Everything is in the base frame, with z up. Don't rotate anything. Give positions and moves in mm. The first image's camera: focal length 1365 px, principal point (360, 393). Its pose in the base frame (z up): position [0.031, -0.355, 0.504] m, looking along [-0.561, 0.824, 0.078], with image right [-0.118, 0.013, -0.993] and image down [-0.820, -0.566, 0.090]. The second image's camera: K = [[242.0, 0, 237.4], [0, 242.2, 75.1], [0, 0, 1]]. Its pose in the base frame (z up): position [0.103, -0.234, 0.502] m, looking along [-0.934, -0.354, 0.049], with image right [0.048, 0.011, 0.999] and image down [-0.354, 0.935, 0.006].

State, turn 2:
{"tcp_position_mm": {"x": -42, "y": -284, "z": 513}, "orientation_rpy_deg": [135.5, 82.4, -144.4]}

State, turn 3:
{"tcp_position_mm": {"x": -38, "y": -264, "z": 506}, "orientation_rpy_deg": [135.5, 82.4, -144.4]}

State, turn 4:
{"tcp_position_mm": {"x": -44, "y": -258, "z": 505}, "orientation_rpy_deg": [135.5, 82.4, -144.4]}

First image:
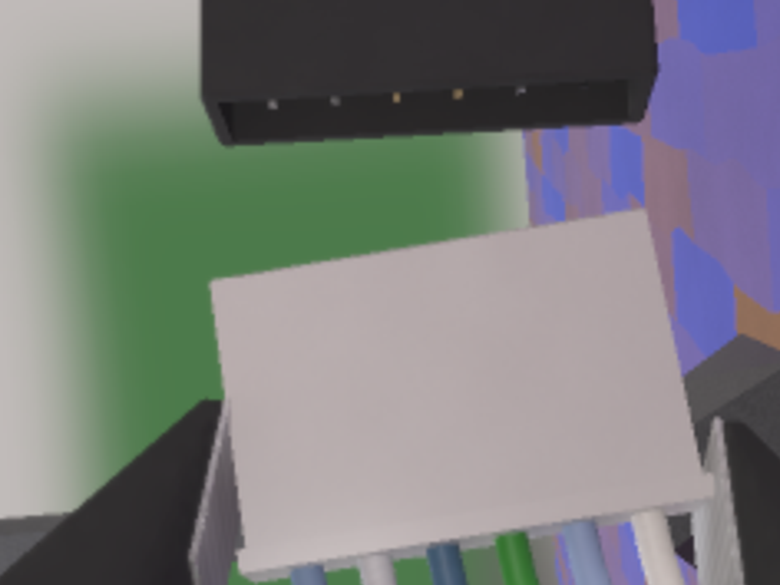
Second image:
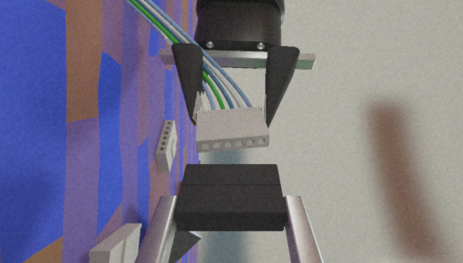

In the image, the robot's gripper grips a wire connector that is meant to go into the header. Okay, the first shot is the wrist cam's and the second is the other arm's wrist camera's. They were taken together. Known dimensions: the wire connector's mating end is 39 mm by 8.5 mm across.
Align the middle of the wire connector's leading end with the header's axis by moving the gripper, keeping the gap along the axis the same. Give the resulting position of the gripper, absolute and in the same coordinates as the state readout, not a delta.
{"x": -46, "y": -256, "z": 504}

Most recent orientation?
[135.5, 82.4, -144.4]

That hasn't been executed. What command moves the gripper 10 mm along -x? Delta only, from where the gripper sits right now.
{"x": -10, "y": 0, "z": 0}
